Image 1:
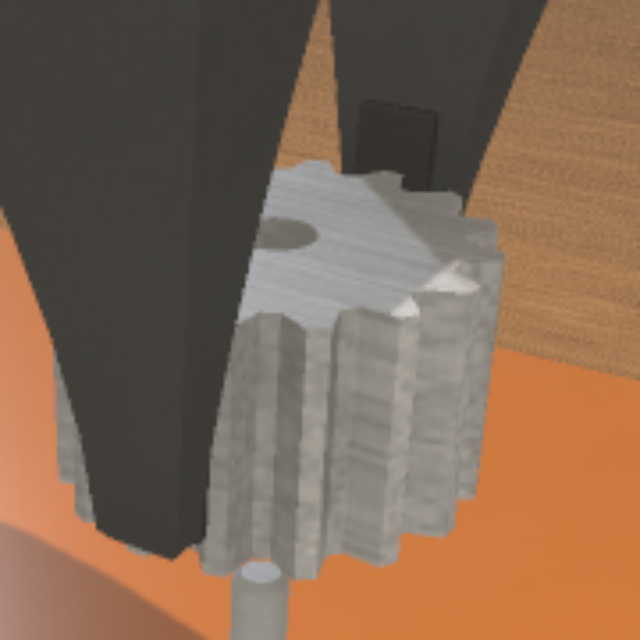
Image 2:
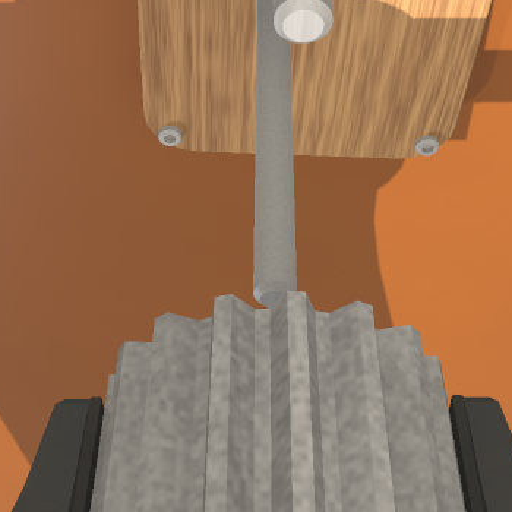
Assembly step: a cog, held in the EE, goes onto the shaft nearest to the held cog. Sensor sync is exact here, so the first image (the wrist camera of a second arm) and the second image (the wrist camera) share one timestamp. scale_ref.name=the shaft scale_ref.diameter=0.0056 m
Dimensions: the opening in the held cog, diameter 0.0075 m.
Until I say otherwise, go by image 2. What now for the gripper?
It's lined up and straight, so push it straight on.
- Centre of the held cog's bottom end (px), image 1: [266, 464]
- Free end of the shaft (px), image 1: [261, 571]
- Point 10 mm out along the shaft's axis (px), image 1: [264, 482]
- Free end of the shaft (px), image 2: [275, 299]
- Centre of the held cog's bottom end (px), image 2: [275, 386]
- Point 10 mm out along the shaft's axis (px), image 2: [275, 372]
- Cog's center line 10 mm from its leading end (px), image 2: [276, 472]
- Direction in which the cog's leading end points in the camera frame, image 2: [-0.01, -0.66, 0.75]
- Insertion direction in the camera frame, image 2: [0.00, -0.66, 0.75]
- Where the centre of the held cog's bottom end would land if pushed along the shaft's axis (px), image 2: [275, 299]
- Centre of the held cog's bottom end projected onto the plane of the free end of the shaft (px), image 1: [261, 572]
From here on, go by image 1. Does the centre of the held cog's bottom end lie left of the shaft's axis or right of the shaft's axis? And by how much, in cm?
Right, 0.01 cm
